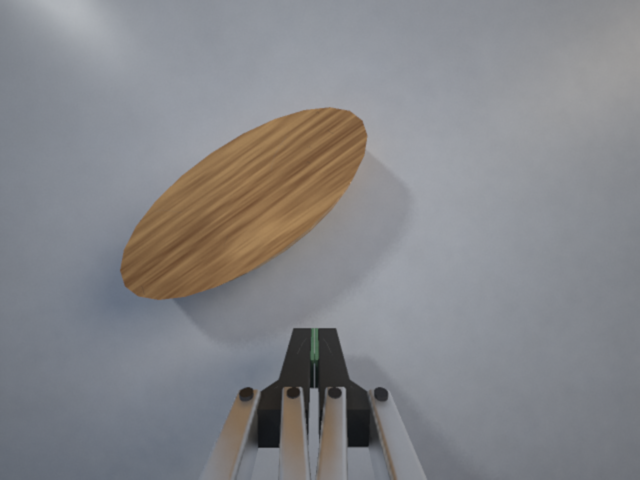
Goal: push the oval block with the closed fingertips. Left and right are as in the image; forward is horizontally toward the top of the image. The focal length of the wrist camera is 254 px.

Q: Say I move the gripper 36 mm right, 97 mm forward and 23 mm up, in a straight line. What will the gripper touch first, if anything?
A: Nothing

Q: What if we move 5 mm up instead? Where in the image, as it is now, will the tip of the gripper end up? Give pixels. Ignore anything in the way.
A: (314, 343)

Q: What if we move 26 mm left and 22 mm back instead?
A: (263, 383)
